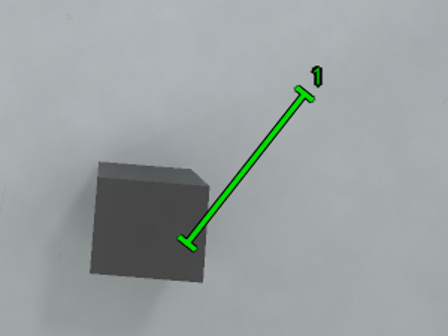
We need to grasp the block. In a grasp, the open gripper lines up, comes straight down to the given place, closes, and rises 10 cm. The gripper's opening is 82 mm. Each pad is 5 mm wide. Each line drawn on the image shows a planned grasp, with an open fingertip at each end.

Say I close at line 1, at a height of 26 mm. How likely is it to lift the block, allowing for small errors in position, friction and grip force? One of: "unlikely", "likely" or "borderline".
unlikely
